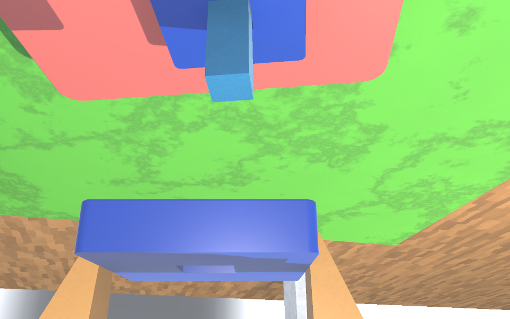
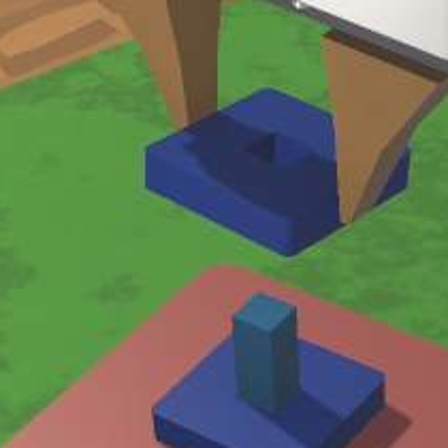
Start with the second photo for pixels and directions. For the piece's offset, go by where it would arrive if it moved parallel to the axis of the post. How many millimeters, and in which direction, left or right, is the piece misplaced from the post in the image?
4.9 mm, right
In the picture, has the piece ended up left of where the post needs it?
No
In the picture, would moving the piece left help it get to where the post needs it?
Yes
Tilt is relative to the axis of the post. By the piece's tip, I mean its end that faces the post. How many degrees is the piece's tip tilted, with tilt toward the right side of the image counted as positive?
-5.4°
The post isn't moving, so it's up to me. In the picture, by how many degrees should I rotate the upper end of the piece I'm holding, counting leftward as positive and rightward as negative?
5.4°
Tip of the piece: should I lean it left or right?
Right.
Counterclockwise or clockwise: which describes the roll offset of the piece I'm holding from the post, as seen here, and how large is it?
Clockwise, 5.3°.
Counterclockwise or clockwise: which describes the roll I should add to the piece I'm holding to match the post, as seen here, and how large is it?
Counterclockwise, 5.3°.
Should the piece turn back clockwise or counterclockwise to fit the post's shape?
counterclockwise
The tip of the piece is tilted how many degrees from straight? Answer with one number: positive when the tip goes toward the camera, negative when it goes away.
+4.9°
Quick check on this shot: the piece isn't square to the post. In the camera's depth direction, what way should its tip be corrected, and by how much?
Away from the camera, 4.9°
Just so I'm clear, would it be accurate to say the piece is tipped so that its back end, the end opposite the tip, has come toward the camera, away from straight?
No
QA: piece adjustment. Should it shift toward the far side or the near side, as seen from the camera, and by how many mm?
Far side, 1.6 mm
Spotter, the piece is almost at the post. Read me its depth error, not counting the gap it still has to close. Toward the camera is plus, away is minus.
+1.6 mm
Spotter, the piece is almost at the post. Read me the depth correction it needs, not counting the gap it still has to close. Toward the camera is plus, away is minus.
-1.6 mm
